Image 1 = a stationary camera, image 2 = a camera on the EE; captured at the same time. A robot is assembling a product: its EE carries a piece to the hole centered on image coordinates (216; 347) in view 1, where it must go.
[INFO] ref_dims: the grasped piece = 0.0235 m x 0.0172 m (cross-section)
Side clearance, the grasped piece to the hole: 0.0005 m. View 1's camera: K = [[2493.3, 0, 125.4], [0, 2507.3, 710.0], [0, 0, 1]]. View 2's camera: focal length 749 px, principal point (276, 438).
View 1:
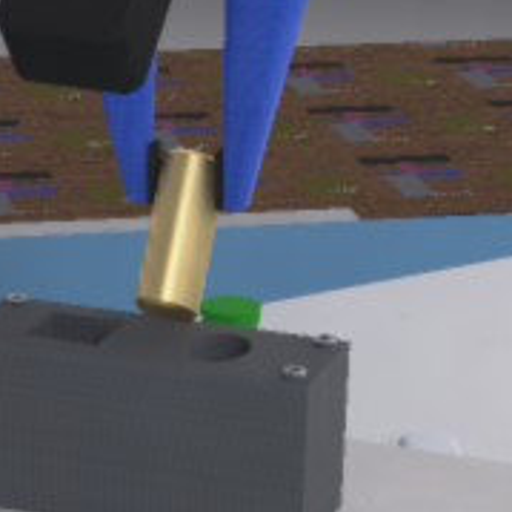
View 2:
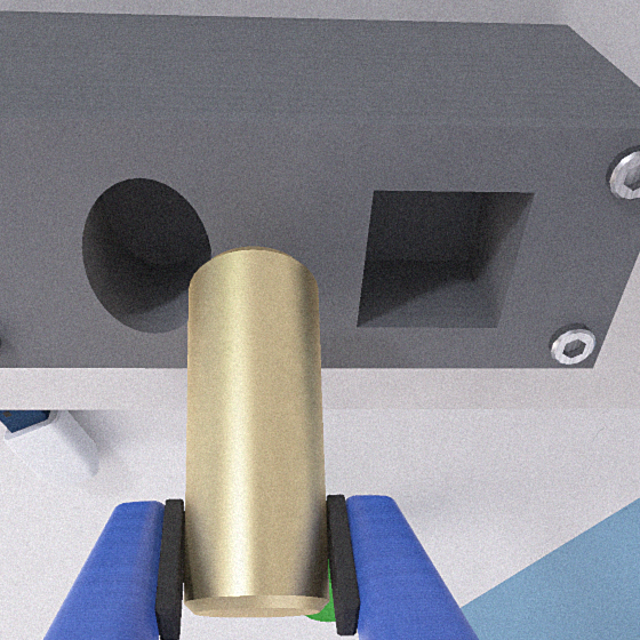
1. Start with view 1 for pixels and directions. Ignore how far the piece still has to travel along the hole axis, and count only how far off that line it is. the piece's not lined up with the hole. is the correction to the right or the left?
to the right
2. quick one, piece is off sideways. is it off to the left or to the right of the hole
to the left
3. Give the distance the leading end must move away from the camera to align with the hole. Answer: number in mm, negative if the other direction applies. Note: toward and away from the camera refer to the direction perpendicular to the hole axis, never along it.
-4
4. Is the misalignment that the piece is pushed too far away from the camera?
Yes
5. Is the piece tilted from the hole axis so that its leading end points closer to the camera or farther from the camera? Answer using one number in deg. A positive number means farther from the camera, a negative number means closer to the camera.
-29
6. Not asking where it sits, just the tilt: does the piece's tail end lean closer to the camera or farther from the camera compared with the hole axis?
farther
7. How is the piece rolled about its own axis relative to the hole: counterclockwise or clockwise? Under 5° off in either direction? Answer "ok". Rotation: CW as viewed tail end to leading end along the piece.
ok
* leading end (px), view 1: (165, 313)
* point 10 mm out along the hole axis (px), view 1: (217, 311)
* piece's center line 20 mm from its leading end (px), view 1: (179, 241)
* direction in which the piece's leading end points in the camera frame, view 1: [-0.19, 0.98, -0.03]
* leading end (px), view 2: (253, 287)
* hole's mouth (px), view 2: (148, 261)
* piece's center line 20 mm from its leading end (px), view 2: (255, 430)
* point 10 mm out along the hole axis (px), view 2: (141, 300)
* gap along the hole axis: 8 mm
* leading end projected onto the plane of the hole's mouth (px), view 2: (252, 257)
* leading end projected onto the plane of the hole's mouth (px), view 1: (165, 341)
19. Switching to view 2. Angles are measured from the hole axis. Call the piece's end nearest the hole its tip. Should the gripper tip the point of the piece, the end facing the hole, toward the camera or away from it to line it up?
Away from it
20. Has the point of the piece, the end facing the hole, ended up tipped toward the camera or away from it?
Toward the camera
